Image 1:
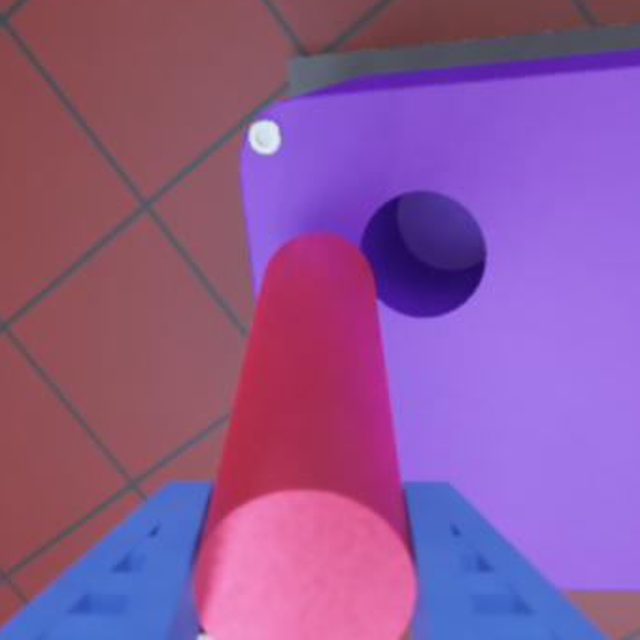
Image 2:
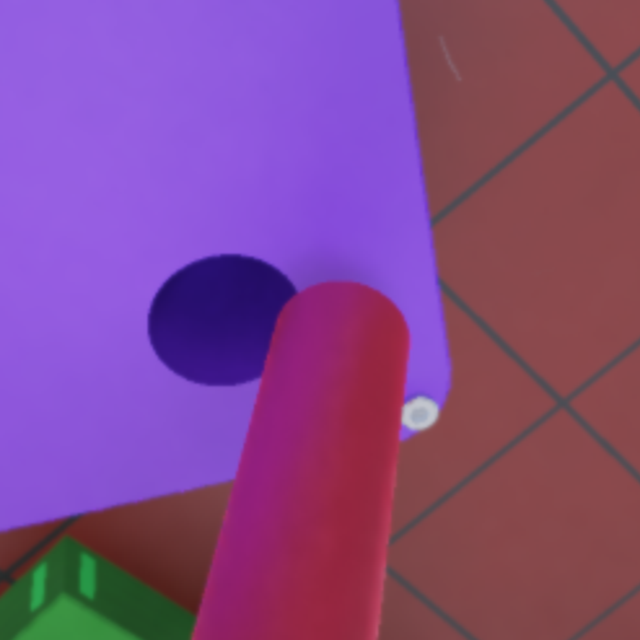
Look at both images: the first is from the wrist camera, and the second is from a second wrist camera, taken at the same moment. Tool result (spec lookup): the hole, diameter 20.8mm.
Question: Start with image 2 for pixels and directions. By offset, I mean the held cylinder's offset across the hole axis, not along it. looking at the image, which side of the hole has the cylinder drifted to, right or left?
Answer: right
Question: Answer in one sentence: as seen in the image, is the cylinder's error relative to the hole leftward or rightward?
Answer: Its error is rightward.
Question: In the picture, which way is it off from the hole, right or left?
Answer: right
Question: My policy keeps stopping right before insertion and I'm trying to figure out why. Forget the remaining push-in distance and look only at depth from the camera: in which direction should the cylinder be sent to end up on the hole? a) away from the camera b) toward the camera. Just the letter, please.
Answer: a
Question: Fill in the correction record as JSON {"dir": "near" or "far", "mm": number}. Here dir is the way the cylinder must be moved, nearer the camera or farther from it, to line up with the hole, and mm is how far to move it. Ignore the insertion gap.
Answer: {"dir": "far", "mm": 2.0}
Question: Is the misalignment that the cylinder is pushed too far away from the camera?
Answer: No
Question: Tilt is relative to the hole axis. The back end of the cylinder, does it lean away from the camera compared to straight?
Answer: No
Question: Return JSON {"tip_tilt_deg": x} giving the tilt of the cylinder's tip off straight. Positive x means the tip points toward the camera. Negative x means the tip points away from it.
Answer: {"tip_tilt_deg": -2}
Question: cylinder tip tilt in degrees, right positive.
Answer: 13
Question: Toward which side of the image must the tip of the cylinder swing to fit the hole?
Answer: Left
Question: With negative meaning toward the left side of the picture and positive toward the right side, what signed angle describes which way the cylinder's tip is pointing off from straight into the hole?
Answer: +13°
